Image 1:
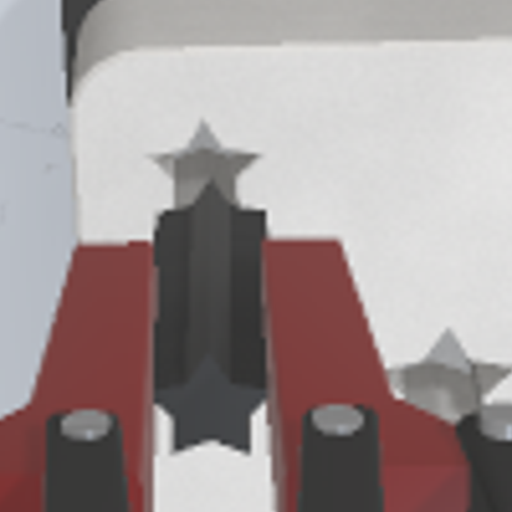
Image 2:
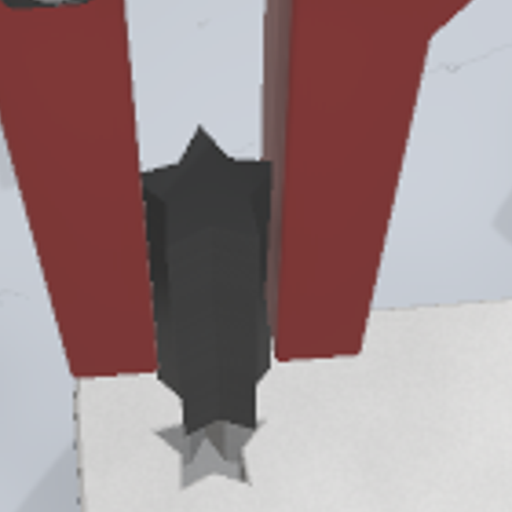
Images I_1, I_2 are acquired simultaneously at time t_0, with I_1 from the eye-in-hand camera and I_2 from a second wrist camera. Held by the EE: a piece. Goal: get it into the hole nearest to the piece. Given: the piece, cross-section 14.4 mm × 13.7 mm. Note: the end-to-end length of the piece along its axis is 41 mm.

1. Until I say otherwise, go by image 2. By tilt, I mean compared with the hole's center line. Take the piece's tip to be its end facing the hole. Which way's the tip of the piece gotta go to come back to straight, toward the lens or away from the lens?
Away
